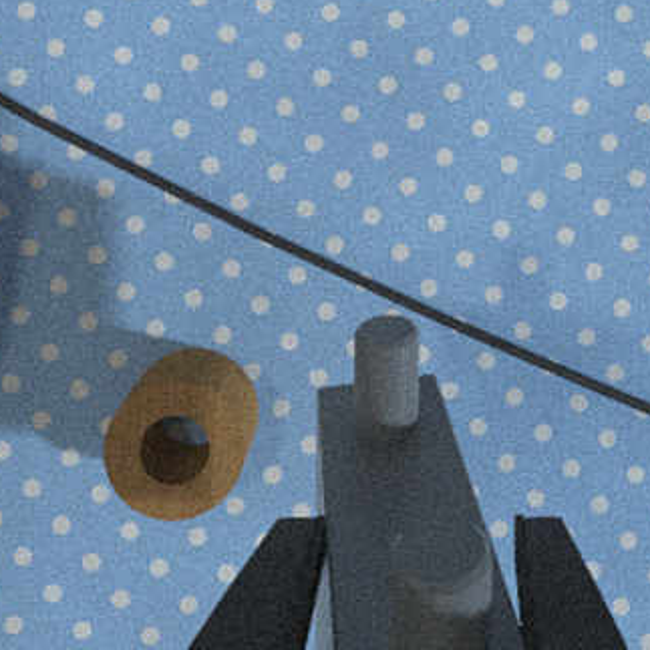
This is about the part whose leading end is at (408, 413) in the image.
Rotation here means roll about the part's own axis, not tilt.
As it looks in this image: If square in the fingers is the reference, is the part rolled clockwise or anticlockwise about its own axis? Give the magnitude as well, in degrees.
12° anticlockwise
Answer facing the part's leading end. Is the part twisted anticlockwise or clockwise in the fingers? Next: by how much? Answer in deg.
12° anticlockwise
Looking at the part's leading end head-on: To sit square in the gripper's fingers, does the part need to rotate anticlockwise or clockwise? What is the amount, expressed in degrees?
12° clockwise
